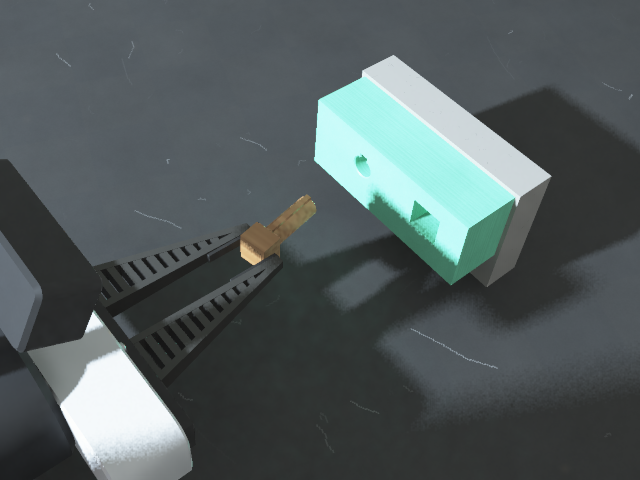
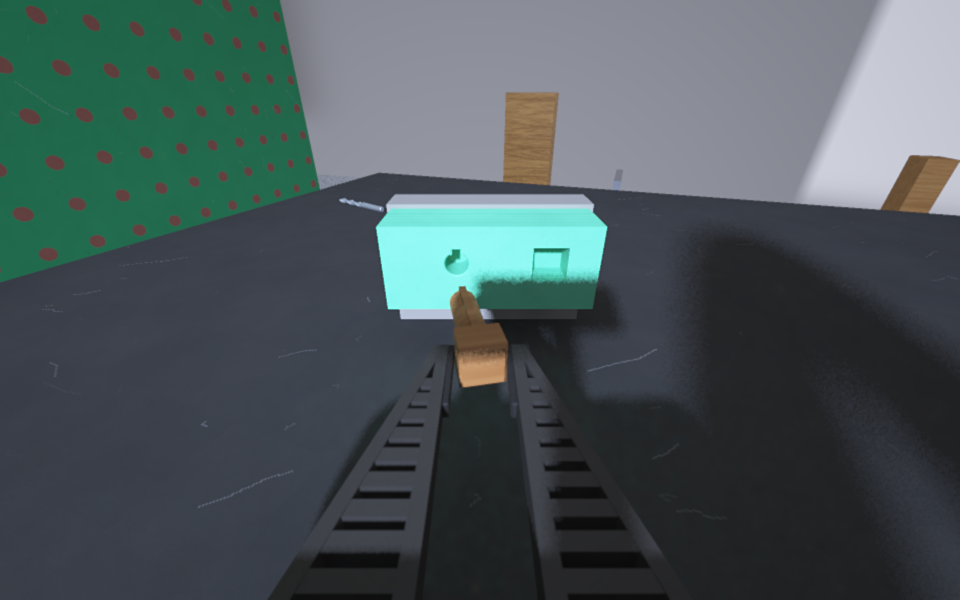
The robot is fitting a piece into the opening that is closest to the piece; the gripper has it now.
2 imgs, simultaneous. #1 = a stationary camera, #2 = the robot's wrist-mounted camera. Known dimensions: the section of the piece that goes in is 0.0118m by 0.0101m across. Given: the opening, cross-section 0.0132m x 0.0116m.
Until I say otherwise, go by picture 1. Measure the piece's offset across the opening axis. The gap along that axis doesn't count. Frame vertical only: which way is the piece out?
Toward the bottom

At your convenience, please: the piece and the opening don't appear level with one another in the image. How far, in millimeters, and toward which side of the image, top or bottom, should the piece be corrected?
Toward the top, 2.9 mm

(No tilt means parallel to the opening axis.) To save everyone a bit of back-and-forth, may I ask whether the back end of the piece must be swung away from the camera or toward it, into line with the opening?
Away

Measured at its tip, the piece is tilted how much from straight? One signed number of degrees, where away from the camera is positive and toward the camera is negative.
+7°

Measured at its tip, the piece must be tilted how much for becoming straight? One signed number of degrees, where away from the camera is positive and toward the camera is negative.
-7°

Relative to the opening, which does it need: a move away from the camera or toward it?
away

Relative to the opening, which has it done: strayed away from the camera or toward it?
toward

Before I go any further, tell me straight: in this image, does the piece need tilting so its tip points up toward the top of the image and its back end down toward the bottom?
No

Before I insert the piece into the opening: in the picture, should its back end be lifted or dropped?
Lifted

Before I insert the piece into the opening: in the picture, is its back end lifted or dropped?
Dropped
